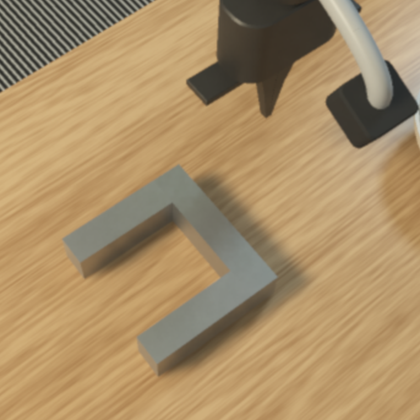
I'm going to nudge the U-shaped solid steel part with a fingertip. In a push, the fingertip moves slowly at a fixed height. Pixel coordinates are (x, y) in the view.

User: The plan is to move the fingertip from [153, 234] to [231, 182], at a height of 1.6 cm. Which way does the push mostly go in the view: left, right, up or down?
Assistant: right

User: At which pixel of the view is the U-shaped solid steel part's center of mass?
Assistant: [180, 258]

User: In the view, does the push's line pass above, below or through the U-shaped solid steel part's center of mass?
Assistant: Above it

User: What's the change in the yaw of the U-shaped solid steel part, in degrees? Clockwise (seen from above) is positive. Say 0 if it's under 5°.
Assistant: 27
